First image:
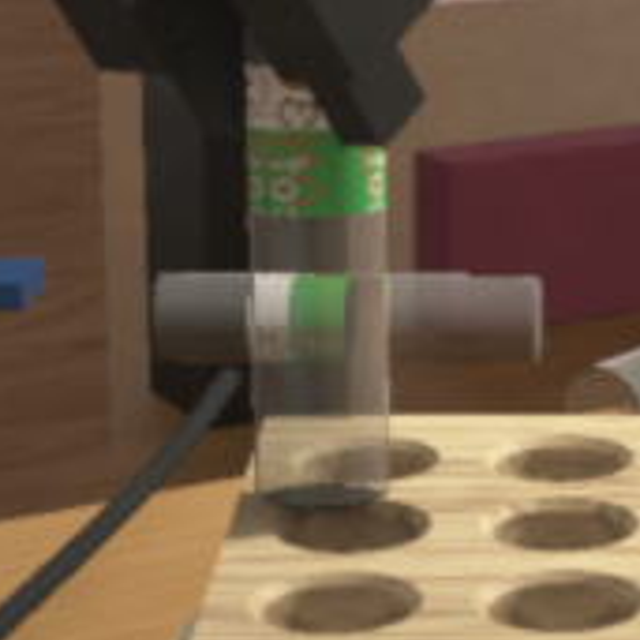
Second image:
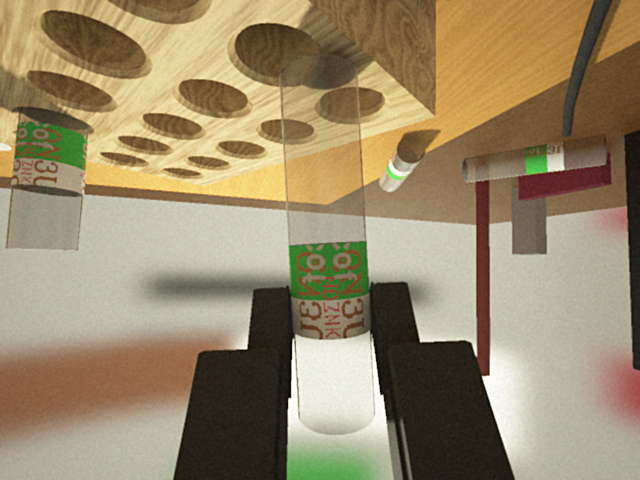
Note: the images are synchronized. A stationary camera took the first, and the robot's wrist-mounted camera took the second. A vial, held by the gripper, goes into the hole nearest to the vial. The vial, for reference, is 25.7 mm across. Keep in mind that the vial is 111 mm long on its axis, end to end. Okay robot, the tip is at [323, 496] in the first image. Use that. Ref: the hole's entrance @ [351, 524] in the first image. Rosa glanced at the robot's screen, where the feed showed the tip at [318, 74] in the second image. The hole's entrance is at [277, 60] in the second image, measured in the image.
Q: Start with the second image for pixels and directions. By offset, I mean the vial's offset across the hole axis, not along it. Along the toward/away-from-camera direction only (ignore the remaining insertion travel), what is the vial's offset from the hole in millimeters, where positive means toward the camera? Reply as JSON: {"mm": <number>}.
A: {"mm": -3.6}

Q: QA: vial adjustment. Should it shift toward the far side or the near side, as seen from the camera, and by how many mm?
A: Near side, 3.6 mm

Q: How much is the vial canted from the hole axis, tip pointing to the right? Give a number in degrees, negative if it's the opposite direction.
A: -5

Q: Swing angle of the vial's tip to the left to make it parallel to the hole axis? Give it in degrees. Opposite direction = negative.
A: -5

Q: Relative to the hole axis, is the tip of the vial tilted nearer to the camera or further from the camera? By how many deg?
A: nearer, 4°

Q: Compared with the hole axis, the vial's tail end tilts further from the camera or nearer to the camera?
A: further
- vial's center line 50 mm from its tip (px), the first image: [318, 237]
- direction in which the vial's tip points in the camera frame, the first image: [0.01, 1.00, 0.07]
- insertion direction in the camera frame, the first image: [0.00, 0.98, 0.18]
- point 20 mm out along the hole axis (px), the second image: [275, 121]
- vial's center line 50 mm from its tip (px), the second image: [326, 226]
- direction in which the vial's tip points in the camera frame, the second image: [-0.05, -1.00, -0.01]
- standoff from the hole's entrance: 1.5 mm
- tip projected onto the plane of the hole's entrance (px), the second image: [318, 70]
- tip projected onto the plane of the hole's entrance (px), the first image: [323, 503]

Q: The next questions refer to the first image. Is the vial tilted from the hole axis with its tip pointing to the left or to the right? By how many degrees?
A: 0°
